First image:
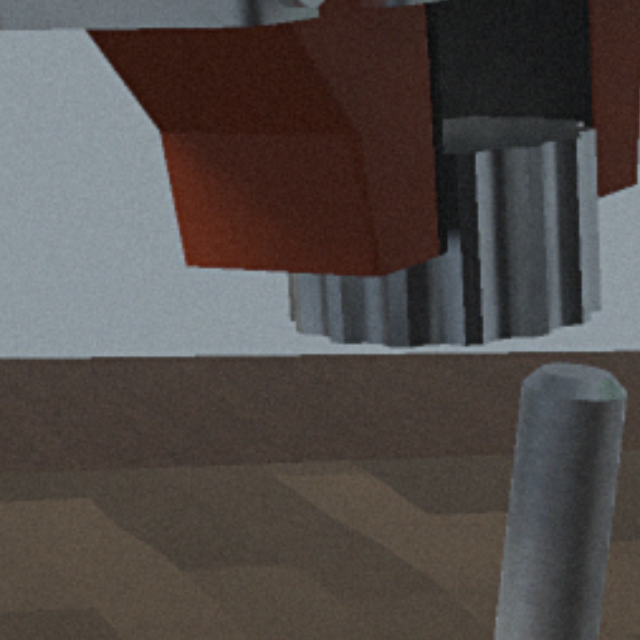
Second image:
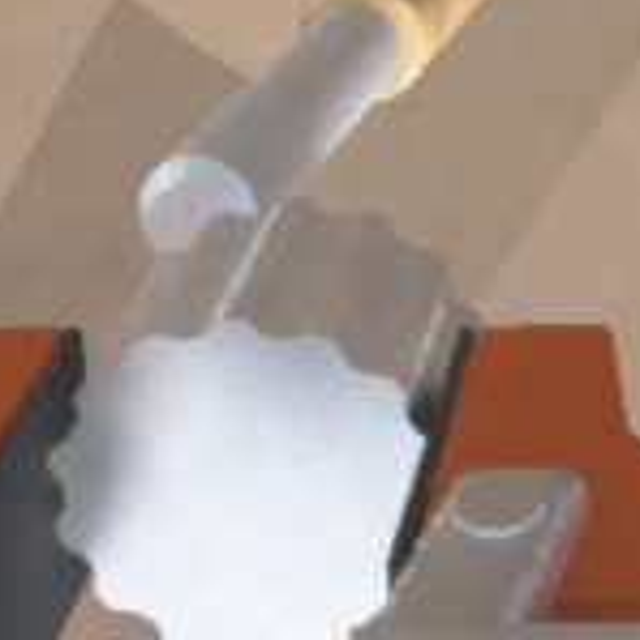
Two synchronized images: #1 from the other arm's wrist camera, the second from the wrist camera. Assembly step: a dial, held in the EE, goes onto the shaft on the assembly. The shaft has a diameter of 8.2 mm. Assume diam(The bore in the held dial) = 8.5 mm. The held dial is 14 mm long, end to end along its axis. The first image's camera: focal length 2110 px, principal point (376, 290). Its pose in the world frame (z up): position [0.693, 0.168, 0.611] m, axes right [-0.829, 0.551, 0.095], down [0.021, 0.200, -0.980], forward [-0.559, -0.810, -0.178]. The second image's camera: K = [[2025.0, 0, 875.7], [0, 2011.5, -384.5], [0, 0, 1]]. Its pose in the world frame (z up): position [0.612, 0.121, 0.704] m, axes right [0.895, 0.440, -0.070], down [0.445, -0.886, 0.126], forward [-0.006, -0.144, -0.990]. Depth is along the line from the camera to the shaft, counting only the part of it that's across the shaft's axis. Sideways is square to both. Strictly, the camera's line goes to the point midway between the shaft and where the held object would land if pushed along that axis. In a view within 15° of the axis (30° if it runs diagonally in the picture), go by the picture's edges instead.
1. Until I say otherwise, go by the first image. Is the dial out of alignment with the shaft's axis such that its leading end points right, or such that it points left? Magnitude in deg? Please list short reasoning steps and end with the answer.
Leading end at (445, 313)
10 mm back along its center line: (439, 182)
If it were straight, that would be at (458, 182)
The difference has a component of 19.5 px left
At about 13.38 px/mm, that's 19.5 / 13.38 = 1.5 mm
Its back end leans asin(1.5 / 10) = 9° that way, so its leading end points right
So: right, 9°
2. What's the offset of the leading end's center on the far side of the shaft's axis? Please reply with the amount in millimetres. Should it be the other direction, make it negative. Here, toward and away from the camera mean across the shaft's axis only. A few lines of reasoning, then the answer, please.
The first image: leading end at (445, 313), shaft at (576, 371)
The second image: leading end at (308, 357), shaft at (189, 221)
Let g be the gap along the axis, d the offset away from the first image's camera, and s the offset to the right in the first image
s ≈ -10.5 mm
In the first image it looks 3.2 mm out along the axis: 0.98 g + 0.21 d + 0.01 s = 3.2
In the second image it looks 1.2 mm out along the axis: 0.53 g + 0.79 d - 0.3 s = 1.2
Solving: g = 4.6 mm, d = -5.5 mm
So: -5.5
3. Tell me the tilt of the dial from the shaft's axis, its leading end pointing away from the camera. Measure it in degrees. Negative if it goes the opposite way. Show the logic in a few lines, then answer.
If it were straight, the dial would be seen about 79° from end-on
It's seen about 78° from end-on
Its back end leans 79 - 78 = 1° towards the camera, so its leading end points away from the camera
So: 1
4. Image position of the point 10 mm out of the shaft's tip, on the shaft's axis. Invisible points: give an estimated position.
(590, 245)
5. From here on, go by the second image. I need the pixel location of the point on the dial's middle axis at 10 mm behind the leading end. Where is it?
(266, 456)
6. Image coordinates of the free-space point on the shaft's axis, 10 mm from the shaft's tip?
(125, 288)
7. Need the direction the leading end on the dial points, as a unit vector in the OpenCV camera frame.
[-0.01, -0.25, 0.97]
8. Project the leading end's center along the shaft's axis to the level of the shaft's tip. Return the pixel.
(331, 324)
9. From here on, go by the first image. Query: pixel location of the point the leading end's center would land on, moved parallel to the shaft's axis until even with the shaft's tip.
(439, 371)
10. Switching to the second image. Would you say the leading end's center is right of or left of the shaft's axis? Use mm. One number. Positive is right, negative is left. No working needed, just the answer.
11.9
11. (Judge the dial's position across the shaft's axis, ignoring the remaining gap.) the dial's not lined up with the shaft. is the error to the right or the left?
to the right
